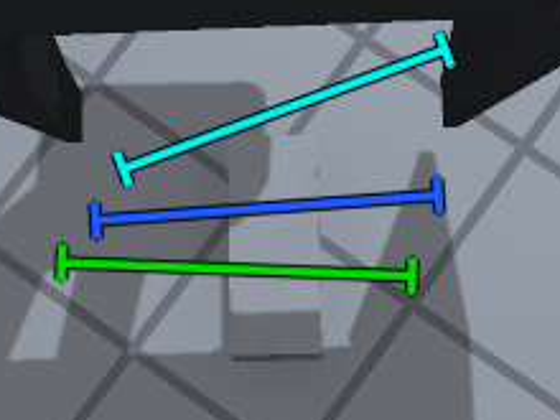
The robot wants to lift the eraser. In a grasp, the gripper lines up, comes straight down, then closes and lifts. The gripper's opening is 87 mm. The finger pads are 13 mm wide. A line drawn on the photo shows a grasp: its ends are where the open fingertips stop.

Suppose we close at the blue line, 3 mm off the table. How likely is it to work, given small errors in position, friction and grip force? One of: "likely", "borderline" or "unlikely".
likely
